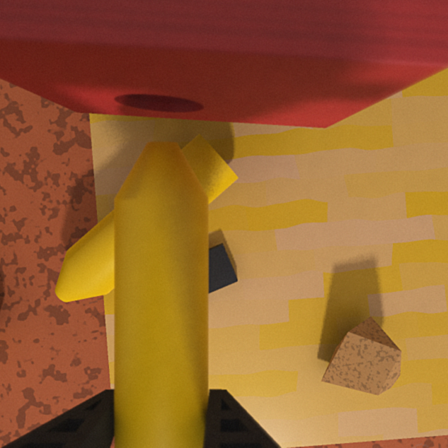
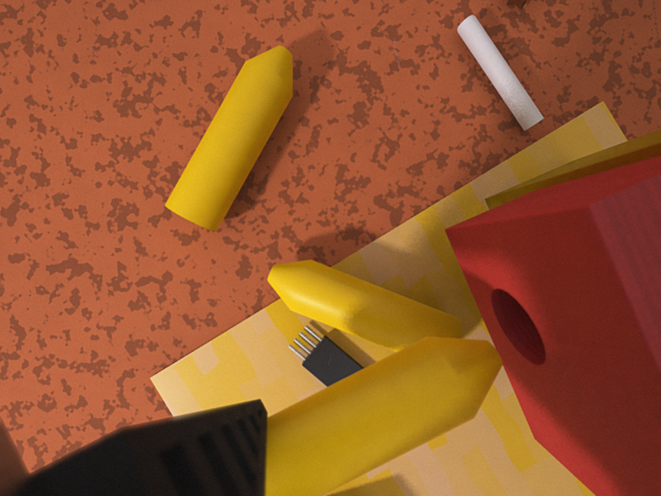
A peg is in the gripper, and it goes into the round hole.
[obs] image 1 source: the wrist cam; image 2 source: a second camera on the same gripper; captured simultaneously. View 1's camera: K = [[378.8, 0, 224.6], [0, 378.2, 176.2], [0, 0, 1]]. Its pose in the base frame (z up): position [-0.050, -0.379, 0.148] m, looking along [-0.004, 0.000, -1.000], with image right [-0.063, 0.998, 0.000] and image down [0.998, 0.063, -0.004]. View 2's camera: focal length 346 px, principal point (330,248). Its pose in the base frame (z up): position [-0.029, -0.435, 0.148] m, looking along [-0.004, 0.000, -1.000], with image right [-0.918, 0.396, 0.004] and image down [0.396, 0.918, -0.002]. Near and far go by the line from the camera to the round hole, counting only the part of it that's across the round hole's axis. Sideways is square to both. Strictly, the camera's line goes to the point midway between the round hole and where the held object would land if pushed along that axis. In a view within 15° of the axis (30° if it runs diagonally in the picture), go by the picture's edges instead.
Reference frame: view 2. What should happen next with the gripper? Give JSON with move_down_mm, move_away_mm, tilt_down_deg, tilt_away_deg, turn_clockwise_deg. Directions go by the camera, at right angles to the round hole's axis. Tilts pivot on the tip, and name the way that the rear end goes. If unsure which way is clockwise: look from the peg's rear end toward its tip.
{"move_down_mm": -3.8, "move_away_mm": 3.7, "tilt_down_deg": -3, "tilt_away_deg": -2, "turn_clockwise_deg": 0}
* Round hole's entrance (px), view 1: (160,104)
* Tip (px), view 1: (162,142)
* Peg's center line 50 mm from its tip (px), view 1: (162,358)
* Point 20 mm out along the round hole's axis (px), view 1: (154,185)
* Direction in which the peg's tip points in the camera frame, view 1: [0.00, -1.00, 0.00]
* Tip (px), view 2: (493,352)
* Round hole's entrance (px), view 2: (515,325)
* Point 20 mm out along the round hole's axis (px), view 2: (447,355)
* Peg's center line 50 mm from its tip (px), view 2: (317,441)
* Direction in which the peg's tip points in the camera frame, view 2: [0.89, -0.45, 0.00]
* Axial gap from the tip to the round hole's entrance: 10 mm
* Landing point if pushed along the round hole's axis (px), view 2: (529,337)
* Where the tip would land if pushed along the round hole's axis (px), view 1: (165,100)
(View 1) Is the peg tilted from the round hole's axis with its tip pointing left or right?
Left
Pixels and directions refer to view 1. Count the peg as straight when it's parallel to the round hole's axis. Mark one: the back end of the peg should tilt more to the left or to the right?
left
